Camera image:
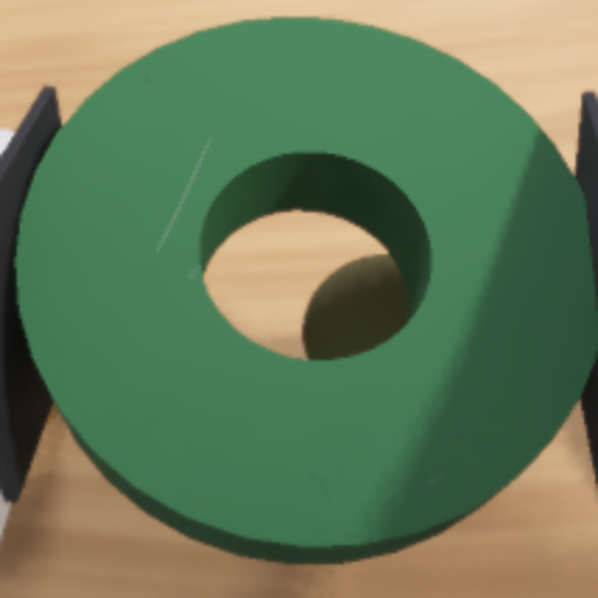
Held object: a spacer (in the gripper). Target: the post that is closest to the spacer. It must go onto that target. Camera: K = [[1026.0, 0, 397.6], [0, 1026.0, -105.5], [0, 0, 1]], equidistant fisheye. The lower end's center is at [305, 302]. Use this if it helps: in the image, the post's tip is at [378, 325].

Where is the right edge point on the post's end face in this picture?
[457, 320]
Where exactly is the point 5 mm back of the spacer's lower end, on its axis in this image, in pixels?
[311, 275]
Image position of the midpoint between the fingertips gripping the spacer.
[318, 205]
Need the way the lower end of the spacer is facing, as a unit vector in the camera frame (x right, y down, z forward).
[-0.16, 0.70, 0.70]
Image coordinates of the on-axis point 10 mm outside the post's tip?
[350, 283]
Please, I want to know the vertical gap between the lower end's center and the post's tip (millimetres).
12.4 mm
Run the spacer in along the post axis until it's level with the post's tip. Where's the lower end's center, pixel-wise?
[346, 353]
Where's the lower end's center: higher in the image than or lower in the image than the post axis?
Lower
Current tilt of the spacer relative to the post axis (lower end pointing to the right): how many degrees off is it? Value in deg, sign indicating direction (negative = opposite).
-20
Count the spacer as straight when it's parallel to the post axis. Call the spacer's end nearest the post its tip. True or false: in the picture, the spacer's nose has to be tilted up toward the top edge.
True
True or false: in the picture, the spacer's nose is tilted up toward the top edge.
False
